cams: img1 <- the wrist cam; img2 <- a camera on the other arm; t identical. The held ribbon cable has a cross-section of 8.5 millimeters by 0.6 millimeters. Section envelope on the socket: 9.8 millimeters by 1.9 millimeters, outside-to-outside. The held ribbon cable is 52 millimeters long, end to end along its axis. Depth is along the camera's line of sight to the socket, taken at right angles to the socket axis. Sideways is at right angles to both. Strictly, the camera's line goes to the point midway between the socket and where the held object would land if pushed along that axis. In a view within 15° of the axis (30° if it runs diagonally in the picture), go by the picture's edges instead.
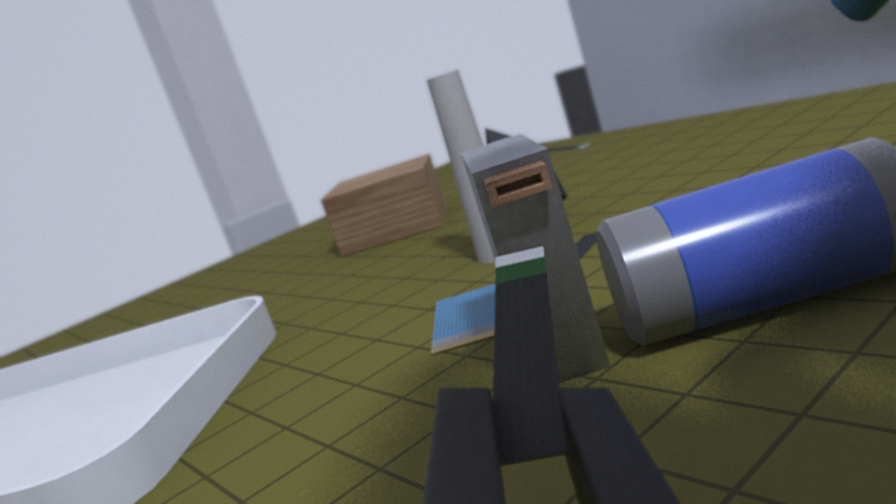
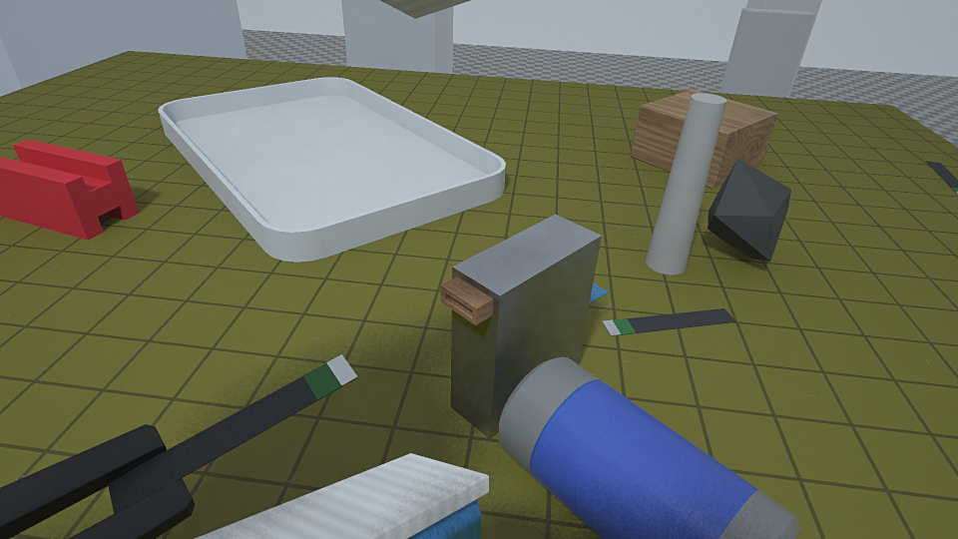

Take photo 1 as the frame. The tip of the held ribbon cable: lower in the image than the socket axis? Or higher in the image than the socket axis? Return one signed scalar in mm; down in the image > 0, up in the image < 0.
+7.6
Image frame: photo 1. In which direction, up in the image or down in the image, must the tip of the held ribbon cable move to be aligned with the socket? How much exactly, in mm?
Up, 7.6 mm
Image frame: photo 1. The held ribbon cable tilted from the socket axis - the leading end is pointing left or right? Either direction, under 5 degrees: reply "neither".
Right
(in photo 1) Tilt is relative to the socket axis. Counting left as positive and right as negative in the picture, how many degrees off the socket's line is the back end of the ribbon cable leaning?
6°
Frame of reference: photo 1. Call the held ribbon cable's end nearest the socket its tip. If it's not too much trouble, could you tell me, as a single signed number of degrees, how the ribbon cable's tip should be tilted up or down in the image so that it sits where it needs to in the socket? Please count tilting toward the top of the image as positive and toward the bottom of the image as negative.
-12°
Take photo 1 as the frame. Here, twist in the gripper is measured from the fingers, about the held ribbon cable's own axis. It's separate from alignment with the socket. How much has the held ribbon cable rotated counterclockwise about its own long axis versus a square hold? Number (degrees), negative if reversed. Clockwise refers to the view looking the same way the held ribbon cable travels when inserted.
+17
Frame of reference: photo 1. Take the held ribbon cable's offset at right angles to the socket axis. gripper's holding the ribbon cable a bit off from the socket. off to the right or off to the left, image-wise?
to the left
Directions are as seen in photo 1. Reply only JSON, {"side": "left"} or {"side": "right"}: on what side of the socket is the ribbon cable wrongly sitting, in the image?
{"side": "left"}
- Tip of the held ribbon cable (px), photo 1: [519, 253]
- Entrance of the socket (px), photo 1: [519, 185]
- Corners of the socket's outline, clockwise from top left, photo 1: [495, 188], [540, 173], [542, 182], [498, 197]
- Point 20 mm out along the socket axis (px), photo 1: [533, 201]
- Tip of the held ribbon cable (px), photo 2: [349, 366]
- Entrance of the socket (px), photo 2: [457, 305]
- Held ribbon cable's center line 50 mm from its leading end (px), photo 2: [124, 492]
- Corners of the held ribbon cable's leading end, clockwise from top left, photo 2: [341, 354], [357, 376], [358, 378], [342, 355]
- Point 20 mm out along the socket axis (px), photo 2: [395, 340]
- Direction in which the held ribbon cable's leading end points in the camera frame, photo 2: [0.81, -0.43, 0.40]
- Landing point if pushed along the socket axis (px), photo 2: [442, 313]
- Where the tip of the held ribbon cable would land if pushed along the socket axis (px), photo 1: [501, 221]
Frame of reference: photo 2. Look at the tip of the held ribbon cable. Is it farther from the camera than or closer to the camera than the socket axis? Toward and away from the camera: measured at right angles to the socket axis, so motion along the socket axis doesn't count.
Farther
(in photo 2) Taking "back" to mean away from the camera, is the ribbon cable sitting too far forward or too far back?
too far back
